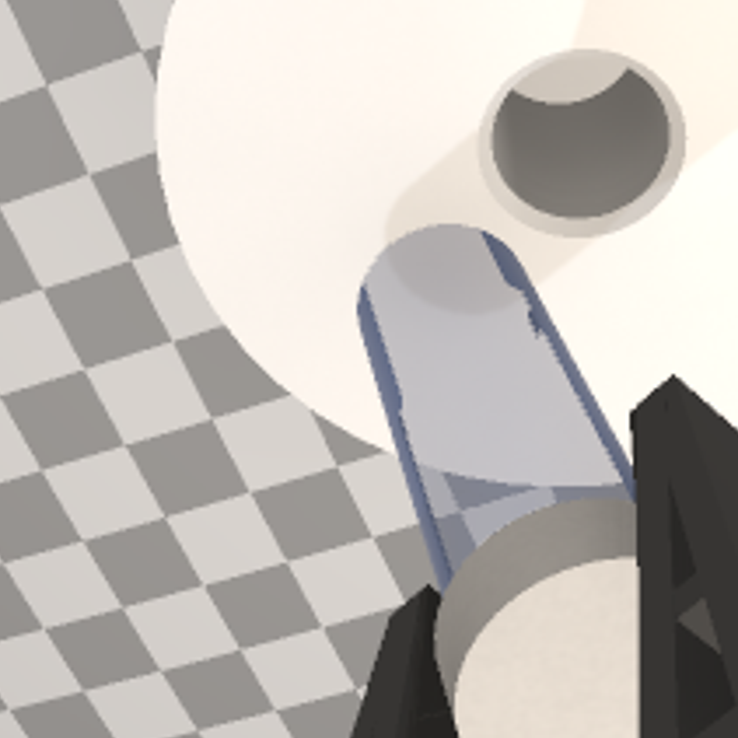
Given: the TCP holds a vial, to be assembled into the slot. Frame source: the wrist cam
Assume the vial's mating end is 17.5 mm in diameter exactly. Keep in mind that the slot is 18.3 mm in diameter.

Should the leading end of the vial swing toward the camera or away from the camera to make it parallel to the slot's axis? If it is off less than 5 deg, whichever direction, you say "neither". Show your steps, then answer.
Leading end at [442, 302]
50 mm back along its center line: [548, 552]
If it were straight, that would be at [452, 627]
The difference has a component of 57.5 px toward the camera
At about 9.99 px/mm, that's 57.5 / 9.99 = 5.8 mm
Its rear end leans asin(5.8 / 50) = 7° that way, so its leading end points away from the camera
=> toward
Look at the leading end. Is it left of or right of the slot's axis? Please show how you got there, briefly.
Leading end at [442, 302], slot at [582, 145]
Gap along the axis ≈ 7.9 mm
Pushed straight in, it lands at [441, 263]
Its miss has a component of 151.5 px left
Scale that way ≈ 9.77 px/mm
Offset = 151.5 / 9.77 = 15.5 mm
=> left
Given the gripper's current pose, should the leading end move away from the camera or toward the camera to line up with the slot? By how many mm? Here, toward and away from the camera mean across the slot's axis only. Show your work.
Leading end at [442, 302], slot at [582, 145]
Gap along the axis ≈ 7.9 mm
Pushed straight in, it lands at [441, 263]
Its miss has a component of 103.9 px away from the camera
Scale that way ≈ 8.66 px/mm
Offset = 103.9 / 8.66 = 12.0 mm
=> toward, 12.0 mm
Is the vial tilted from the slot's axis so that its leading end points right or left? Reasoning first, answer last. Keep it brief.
Leading end at [442, 302]
50 mm back along its center line: [548, 552]
If it were straight, that would be at [452, 627]
The difference has a component of 104.0 px right
At about 13.06 px/mm, that's 104.0 / 13.06 = 8.0 mm
Its rear end leans asin(8.0 / 50) = 9° that way, so its leading end points left
=> left
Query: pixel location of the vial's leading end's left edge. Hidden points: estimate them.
[365, 314]
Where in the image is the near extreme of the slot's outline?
[575, 63]
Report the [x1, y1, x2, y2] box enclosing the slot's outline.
[492, 62, 671, 225]
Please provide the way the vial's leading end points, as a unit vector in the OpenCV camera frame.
[-0.22, -0.28, 0.93]
